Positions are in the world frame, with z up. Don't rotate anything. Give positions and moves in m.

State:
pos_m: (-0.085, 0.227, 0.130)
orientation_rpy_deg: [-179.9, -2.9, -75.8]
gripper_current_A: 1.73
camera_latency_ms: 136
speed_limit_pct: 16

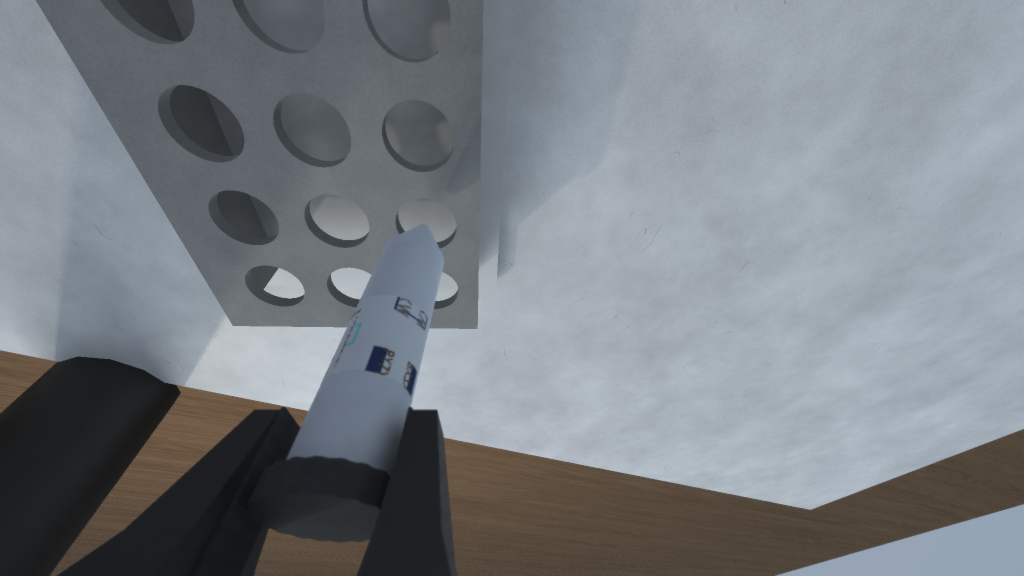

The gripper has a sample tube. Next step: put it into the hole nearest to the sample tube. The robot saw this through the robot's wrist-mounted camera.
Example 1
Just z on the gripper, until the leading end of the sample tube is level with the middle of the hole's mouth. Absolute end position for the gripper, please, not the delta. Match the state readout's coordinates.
(-0.085, 0.227, 0.121)
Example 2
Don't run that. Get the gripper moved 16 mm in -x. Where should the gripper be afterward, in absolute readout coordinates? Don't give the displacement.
(-0.101, 0.227, 0.130)
